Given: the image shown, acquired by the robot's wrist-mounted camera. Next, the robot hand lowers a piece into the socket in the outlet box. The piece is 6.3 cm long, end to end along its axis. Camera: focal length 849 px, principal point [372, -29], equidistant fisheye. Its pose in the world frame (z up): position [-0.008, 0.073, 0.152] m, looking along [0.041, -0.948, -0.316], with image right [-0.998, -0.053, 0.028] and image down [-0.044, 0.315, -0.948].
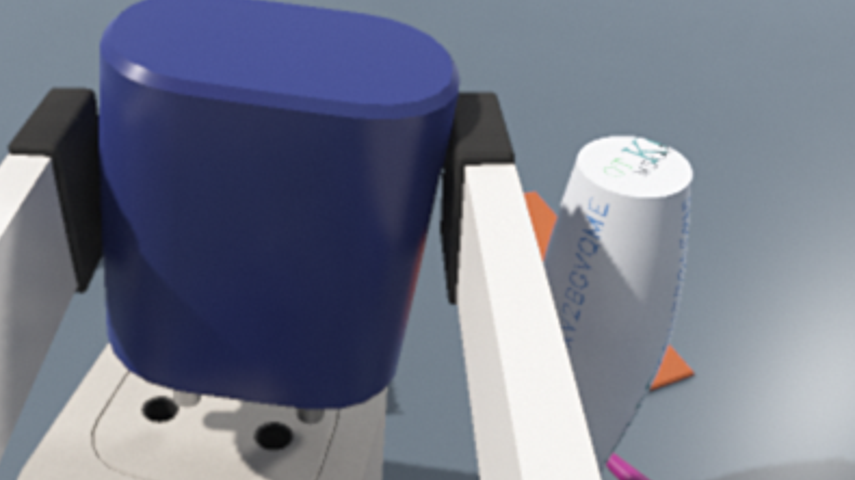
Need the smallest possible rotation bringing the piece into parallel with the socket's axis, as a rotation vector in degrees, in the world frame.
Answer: [1, 6, 0]
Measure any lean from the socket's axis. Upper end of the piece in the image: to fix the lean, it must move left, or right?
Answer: left
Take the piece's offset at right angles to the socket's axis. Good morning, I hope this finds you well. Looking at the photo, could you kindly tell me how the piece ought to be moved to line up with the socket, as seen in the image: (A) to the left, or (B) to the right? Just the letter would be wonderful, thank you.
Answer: A
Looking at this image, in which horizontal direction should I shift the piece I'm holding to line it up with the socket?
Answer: To the left.
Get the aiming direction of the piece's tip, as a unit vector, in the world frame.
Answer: [0.11, -0.02, -0.99]
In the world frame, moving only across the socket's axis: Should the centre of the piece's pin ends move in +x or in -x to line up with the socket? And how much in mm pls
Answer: +x, 5.3 mm
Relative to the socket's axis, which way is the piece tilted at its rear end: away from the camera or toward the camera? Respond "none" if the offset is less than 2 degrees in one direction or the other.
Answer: Toward
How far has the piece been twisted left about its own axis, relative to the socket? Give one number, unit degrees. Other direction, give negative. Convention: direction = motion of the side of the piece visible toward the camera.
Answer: -12
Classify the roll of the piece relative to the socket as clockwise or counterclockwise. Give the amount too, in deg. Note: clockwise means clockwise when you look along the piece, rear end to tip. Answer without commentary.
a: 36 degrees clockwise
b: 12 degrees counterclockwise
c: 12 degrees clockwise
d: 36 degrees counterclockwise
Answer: b
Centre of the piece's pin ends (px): [248, 408]
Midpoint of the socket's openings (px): [215, 423]
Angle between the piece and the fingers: 88 degrees
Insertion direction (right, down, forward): [-0.03, 0.95, 0.32]
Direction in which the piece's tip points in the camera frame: [-0.14, 0.93, 0.34]
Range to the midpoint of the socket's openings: 14.0 cm
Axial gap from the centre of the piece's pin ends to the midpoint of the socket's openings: 3.9 mm
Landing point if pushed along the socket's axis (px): [249, 424]
